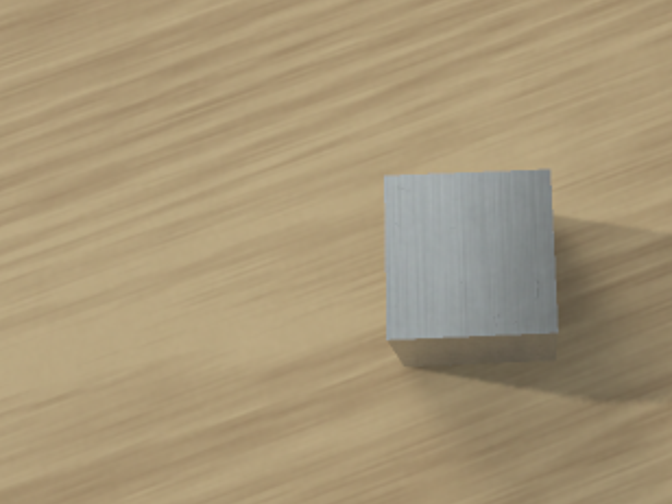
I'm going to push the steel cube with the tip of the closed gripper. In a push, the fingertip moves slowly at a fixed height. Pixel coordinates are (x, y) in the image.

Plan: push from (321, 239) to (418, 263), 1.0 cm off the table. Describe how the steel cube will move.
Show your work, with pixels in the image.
In the image, it goes mostly right.
The center of mass is at (474, 272). Projected to the push's height, it's at (475, 279).
The push's line passes through the center of mass.
Pushing right, through the center of mass, slides it with almost no turn.
Answer: It slides along with almost no turn.
